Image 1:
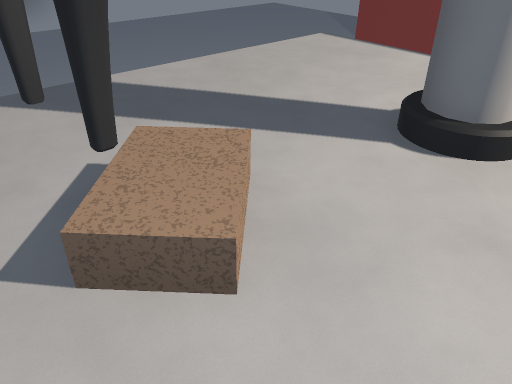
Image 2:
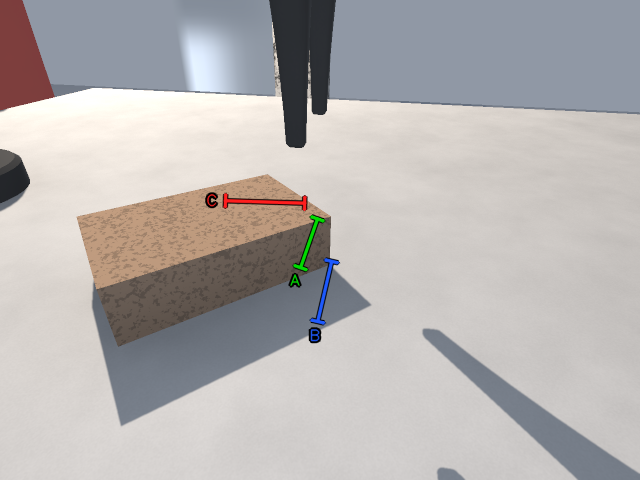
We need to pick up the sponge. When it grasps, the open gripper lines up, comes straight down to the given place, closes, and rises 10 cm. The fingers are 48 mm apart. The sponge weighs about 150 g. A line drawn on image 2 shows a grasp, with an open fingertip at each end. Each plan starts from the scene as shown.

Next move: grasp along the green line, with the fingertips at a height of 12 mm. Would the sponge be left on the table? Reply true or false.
true

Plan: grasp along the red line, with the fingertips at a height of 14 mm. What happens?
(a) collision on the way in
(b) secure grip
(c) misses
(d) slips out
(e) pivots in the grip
d
